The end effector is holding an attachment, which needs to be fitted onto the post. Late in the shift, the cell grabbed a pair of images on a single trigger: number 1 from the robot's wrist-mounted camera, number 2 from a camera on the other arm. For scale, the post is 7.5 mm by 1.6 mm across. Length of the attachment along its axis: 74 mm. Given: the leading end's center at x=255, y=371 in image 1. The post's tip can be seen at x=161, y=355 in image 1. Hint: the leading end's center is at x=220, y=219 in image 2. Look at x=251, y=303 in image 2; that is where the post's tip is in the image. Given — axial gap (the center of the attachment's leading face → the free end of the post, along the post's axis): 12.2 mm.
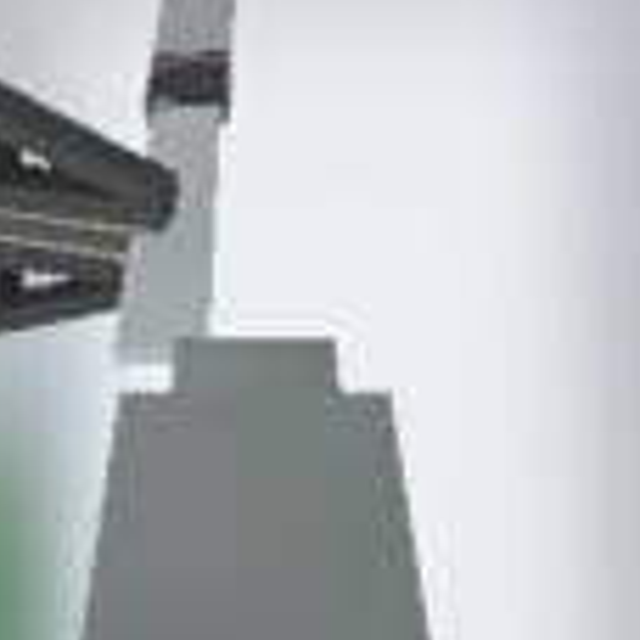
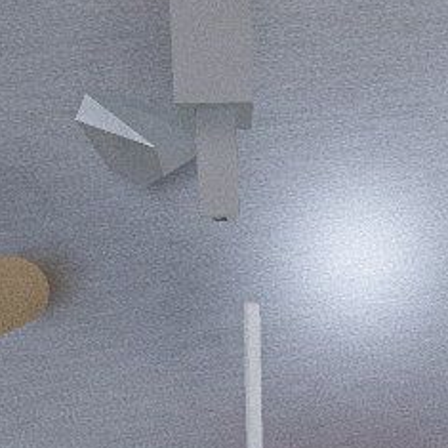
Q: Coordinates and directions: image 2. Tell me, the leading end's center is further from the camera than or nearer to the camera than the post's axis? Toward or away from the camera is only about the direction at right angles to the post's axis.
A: Further
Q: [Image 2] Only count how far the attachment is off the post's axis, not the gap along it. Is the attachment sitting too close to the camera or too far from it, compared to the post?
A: Too far
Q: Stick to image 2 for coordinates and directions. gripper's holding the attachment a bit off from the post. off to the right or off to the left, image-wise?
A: to the left
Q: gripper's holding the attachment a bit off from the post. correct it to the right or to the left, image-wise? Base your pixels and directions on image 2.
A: to the right
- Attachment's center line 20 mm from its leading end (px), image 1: x=256, y=501
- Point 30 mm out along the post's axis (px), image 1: x=140, y=547
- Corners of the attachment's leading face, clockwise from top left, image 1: x=174, y=334, x=336, y=334, x=335, y=406, x=175, y=407
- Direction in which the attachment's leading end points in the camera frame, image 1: [-0.04, -0.42, 0.91]
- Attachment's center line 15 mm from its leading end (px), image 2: x=216, y=115
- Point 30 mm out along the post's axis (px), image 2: x=246, y=80
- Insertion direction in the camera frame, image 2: [0.02, 0.99, 0.14]
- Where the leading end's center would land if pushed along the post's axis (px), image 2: x=222, y=301
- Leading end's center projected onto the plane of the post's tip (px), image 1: x=255, y=305
